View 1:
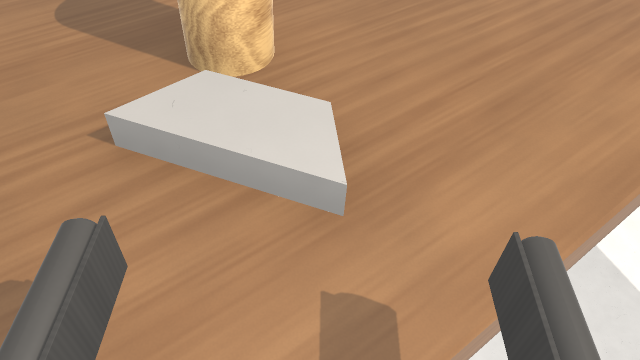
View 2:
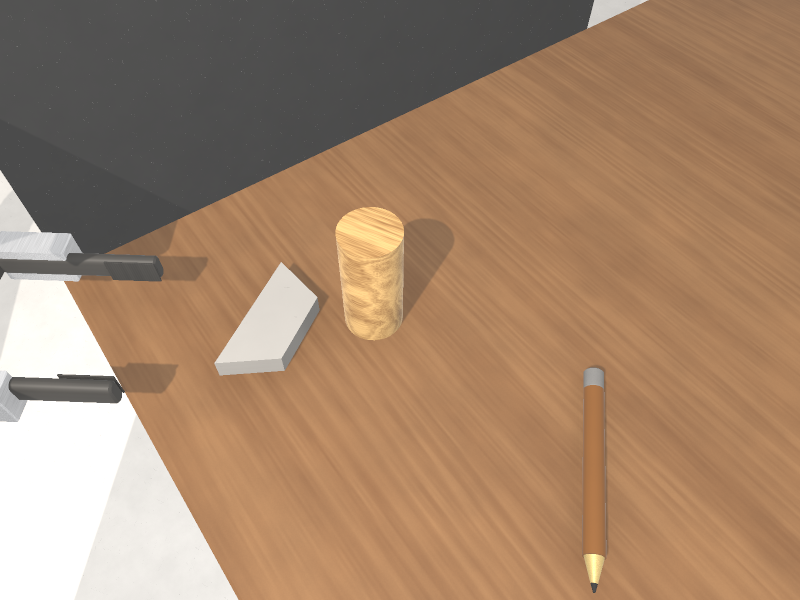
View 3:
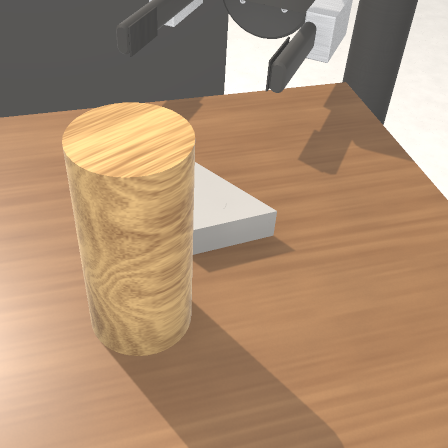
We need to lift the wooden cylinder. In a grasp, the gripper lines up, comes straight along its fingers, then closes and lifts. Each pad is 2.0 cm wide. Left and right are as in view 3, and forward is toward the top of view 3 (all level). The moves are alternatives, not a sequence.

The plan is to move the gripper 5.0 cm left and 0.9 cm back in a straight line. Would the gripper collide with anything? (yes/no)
no

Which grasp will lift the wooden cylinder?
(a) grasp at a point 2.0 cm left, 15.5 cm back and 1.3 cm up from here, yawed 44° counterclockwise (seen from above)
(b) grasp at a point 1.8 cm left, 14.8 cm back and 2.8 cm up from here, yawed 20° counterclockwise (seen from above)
(a)

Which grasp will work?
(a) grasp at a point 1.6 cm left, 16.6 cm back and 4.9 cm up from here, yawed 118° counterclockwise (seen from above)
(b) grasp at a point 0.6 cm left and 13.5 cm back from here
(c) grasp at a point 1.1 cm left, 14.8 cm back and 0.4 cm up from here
(a)

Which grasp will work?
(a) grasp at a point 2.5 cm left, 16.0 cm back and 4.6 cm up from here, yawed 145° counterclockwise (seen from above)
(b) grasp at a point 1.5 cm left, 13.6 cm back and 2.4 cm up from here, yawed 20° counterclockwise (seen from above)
(a)

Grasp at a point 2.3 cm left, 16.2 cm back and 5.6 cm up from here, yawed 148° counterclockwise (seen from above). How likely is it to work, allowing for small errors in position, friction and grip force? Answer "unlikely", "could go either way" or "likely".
likely
